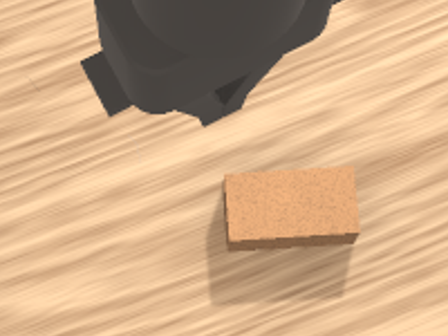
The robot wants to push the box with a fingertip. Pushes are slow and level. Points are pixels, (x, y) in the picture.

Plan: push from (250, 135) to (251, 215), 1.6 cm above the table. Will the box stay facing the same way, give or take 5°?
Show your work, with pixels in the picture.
In the picture, it goes mostly down.
The center of mass is at (289, 209).
The push's line passes left of the center of mass.
Pushing down, left of the center of mass, turns it counterclockwise.
Answer: No.
